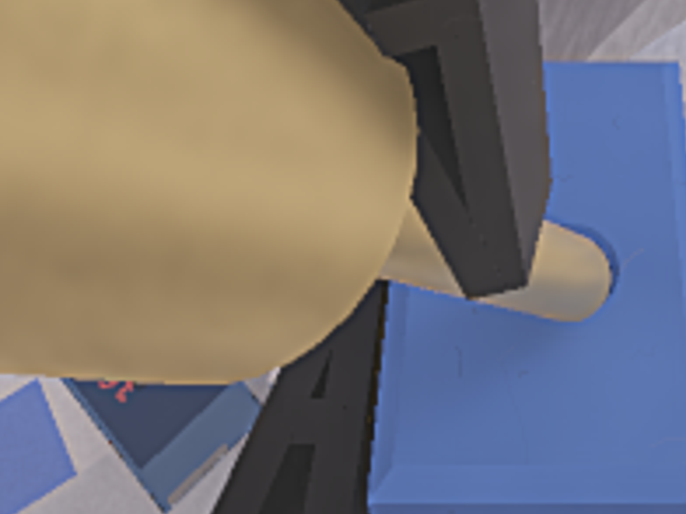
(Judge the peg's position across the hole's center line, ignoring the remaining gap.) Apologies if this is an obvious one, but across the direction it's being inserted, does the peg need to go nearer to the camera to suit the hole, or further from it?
further
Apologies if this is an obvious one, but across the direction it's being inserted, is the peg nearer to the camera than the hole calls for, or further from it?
nearer
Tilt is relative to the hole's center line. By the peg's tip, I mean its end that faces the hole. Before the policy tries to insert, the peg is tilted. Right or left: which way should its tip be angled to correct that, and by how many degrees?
Left, 19 degrees
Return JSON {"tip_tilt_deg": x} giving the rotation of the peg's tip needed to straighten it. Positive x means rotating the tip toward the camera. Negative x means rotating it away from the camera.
{"tip_tilt_deg": 23}
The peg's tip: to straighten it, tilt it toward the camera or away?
Toward, by 23°.
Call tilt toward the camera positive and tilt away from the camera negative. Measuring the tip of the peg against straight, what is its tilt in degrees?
-23°
